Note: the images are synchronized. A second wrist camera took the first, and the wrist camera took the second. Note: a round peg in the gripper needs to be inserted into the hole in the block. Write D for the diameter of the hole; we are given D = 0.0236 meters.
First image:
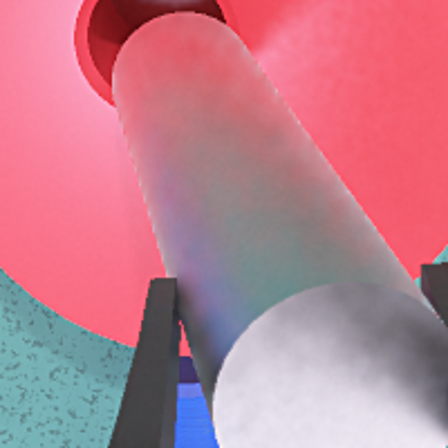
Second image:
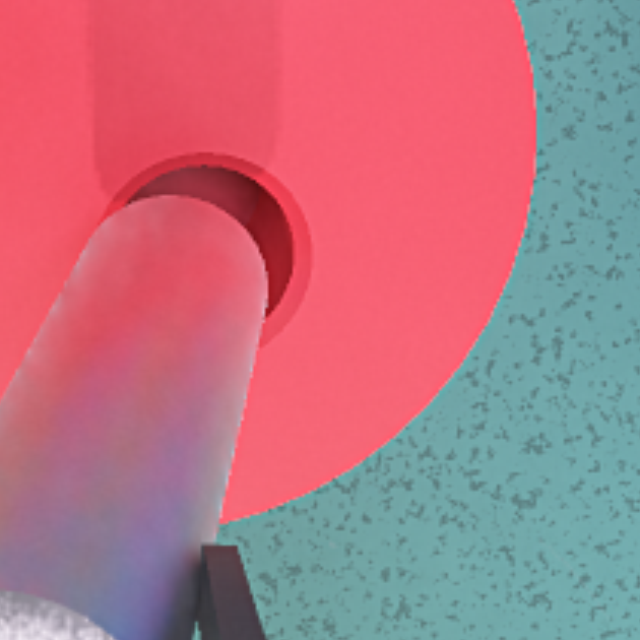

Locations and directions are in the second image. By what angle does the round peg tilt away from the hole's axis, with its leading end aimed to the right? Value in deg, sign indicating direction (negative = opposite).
9.2
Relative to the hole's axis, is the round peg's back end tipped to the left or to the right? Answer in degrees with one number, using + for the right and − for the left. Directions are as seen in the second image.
-9.2
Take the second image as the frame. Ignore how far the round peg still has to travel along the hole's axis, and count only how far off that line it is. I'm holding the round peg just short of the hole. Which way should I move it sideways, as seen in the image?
Right.
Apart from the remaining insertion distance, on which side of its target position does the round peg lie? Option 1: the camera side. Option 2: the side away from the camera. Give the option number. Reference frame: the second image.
1
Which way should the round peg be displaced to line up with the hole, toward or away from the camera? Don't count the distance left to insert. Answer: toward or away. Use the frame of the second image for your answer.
away
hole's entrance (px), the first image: (157, 40)
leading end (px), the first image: (183, 82)
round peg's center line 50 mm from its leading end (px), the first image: (236, 191)
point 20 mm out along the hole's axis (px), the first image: (151, 75)
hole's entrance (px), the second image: (201, 261)
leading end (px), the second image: (171, 289)
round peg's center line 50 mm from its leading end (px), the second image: (111, 446)
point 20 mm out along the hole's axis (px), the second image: (212, 308)
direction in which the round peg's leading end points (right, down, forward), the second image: [0.22, -0.38, 0.90]
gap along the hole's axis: 19 mm
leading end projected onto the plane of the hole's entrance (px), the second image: (163, 247)
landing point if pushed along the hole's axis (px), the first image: (186, 49)
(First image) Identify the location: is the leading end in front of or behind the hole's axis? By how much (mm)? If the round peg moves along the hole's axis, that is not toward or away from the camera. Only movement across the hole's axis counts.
behind, 1 mm
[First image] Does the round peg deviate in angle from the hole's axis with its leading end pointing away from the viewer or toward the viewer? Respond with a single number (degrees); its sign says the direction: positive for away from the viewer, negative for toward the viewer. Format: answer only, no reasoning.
2.9
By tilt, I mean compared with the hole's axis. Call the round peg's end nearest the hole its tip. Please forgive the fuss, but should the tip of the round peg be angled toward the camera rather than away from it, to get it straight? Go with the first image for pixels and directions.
Yes
